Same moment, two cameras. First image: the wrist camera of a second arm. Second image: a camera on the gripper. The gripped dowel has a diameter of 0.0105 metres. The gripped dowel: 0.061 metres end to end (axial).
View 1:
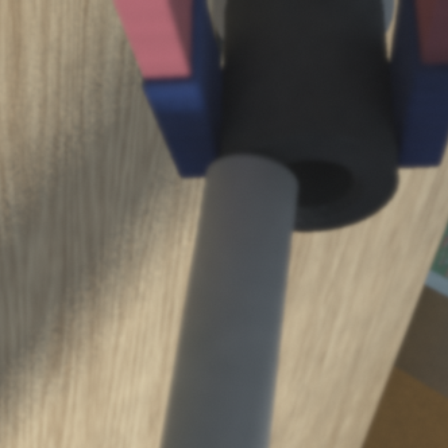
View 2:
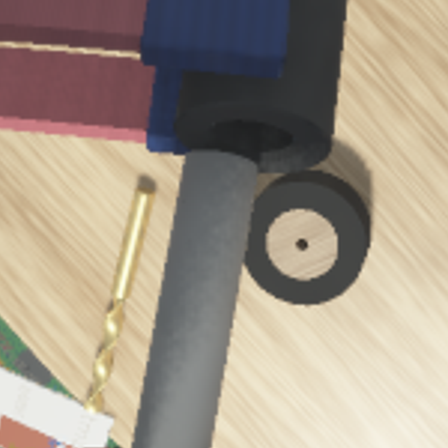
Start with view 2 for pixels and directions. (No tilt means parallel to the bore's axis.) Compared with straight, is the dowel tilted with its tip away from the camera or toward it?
It's tilted with its tip toward the camera.
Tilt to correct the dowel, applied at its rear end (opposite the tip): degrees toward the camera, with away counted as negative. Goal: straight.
7°
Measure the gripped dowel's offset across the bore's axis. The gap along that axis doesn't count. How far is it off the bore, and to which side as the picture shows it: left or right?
3.7 mm to the left
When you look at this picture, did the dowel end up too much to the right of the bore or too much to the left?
left
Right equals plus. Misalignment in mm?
-3.7 mm
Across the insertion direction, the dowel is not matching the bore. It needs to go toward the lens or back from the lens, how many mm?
Toward the lens, 6.6 mm.
